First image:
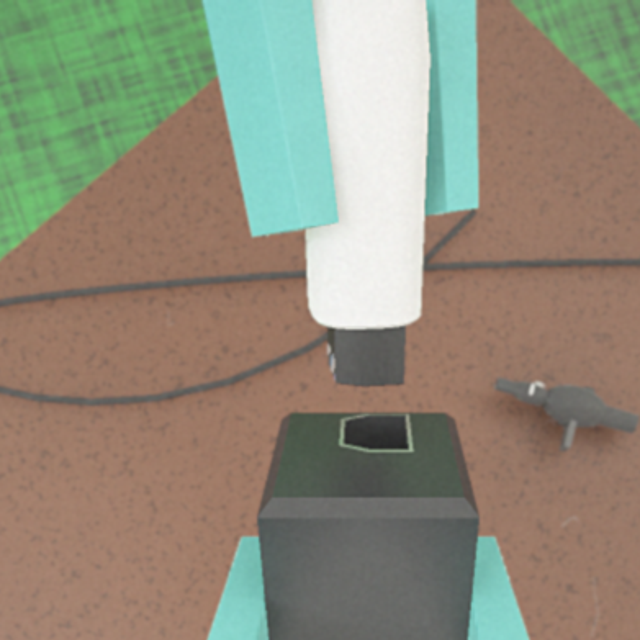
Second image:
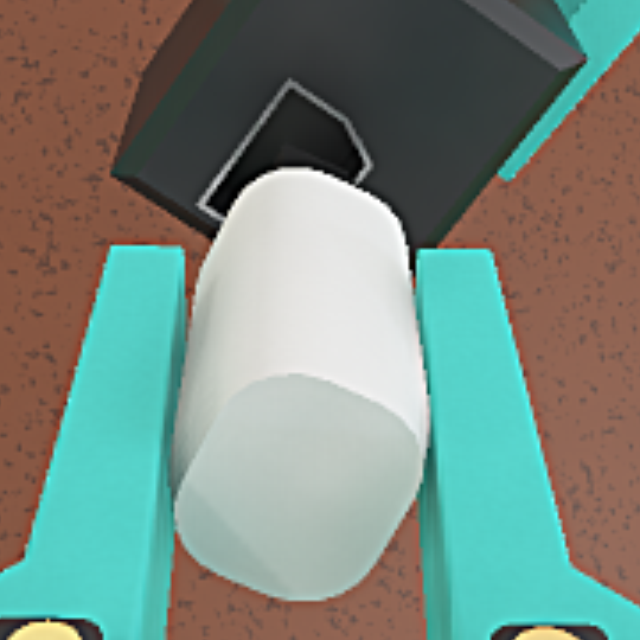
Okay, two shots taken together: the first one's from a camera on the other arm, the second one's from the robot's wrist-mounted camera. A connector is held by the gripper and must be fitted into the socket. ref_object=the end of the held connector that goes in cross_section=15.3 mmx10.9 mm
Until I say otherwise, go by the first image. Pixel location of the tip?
(363, 371)
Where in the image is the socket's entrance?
(375, 431)
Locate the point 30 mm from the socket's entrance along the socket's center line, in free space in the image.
(376, 246)
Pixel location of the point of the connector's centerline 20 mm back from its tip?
(363, 243)
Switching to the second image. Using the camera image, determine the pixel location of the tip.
(300, 231)
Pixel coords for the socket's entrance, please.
(291, 175)
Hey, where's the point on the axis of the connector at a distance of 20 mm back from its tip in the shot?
(299, 317)
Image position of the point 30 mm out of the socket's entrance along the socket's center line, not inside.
(287, 294)
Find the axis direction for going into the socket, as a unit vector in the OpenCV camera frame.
[0.01, -0.42, 0.91]
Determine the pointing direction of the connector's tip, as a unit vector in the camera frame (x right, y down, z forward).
[0.01, -0.42, 0.91]
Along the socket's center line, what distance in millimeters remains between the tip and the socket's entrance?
10.3 mm
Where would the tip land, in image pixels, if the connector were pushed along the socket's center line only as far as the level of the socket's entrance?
(301, 194)
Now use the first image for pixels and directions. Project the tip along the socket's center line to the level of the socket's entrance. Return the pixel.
(363, 429)
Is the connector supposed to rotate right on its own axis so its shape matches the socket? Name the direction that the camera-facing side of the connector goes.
no
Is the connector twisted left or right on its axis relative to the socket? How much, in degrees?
9.3° right
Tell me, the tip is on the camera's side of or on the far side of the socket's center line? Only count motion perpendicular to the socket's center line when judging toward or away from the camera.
far side
